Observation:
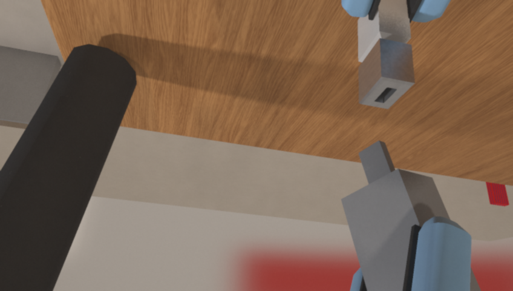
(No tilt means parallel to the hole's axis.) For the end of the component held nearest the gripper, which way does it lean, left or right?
right
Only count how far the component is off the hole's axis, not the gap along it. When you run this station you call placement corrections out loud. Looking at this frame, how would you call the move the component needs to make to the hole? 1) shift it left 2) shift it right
2
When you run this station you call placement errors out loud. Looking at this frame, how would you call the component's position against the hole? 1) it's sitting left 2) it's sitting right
1
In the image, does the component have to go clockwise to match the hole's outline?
No.
